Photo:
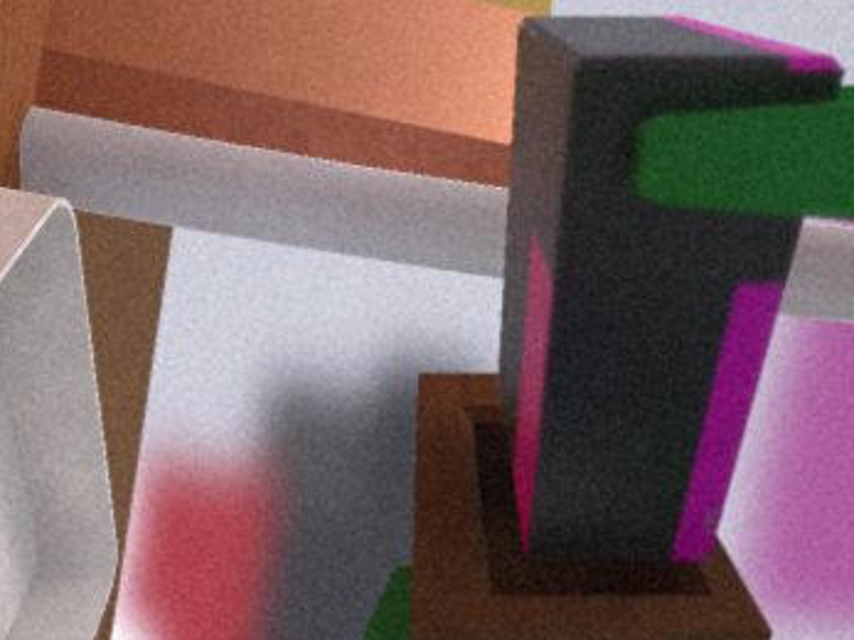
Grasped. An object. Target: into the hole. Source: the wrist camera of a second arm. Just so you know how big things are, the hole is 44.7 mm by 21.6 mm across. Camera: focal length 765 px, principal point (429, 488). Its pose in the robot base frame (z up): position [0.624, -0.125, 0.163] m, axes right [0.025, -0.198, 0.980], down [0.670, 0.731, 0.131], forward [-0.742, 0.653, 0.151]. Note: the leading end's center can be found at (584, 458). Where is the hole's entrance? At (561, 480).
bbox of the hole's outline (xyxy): [472, 410, 690, 583]
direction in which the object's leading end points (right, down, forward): [0.00, 0.82, 0.58]
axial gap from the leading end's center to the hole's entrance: 3 mm
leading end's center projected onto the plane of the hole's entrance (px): (581, 480)
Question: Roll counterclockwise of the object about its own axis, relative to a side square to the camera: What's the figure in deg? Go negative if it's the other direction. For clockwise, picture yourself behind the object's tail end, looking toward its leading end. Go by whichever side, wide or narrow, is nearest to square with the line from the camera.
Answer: 13.6
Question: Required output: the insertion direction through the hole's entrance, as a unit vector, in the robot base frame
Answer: [0.19, 0.96, 0.19]
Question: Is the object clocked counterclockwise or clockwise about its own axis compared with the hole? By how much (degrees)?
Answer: 0.0 deg
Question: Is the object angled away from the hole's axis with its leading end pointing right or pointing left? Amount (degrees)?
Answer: left, 1.0 deg
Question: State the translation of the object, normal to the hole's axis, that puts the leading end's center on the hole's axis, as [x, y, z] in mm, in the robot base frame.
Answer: [-0.1, 0.6, -2.7]
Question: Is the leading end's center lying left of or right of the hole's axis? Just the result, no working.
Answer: right
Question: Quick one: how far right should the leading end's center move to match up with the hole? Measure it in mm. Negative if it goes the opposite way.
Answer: -3
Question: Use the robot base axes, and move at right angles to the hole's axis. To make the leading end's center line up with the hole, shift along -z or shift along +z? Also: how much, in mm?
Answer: -z, 3 mm
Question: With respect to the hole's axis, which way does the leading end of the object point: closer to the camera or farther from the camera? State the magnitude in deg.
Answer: farther, 4.3 deg
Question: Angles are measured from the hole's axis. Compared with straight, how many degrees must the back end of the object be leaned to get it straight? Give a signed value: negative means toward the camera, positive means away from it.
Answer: +4.3°
